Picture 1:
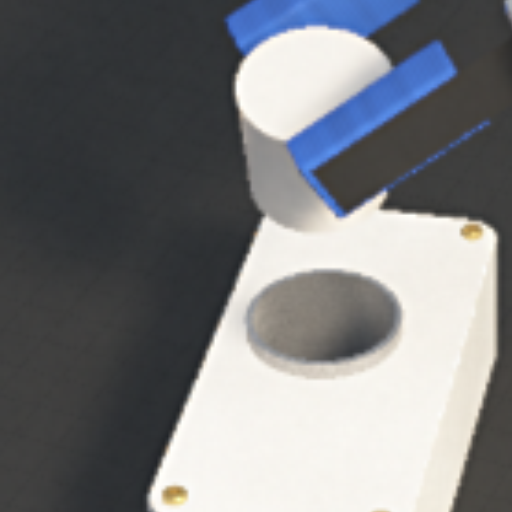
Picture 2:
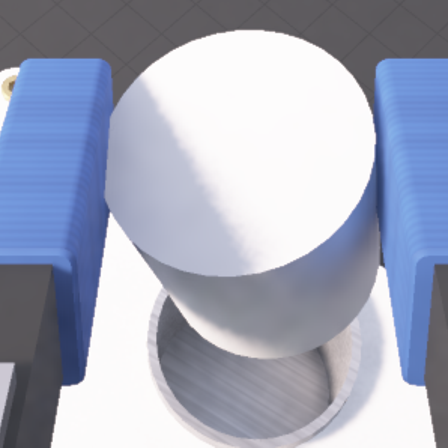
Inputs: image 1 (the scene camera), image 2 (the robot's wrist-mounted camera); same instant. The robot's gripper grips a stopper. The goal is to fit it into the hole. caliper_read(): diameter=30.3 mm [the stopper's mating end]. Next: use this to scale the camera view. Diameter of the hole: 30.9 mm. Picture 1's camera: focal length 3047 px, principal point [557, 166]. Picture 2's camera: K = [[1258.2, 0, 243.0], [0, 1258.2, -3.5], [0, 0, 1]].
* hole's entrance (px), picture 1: [324, 316]
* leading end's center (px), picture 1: [319, 181]
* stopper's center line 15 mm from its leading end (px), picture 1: [317, 133]
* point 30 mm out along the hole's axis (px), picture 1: [319, 203]
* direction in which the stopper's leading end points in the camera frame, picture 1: [-0.04, 0.66, 0.75]
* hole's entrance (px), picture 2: [254, 338]
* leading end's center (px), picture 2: [272, 254]
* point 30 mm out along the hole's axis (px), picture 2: [271, 269]
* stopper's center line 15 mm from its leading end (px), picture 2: [255, 203]
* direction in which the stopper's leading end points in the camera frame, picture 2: [0.16, 0.58, 0.79]
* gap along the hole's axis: 35.7 mm
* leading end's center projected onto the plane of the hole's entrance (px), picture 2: [253, 337]
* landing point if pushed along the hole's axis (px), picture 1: [324, 316]
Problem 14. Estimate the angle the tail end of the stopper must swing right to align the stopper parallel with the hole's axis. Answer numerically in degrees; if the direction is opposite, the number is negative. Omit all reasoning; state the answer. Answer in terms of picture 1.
0
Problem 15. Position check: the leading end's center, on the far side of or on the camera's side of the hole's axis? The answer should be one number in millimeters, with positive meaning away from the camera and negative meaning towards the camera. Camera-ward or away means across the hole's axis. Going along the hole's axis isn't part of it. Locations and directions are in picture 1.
-0.2
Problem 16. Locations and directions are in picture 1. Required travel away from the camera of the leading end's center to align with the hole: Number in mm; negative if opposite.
0.2
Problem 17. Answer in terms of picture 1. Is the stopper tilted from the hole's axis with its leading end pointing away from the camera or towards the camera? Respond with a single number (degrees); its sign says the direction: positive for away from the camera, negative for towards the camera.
14
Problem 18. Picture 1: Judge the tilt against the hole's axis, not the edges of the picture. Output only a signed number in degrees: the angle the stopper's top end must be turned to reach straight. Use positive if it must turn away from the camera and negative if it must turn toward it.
14
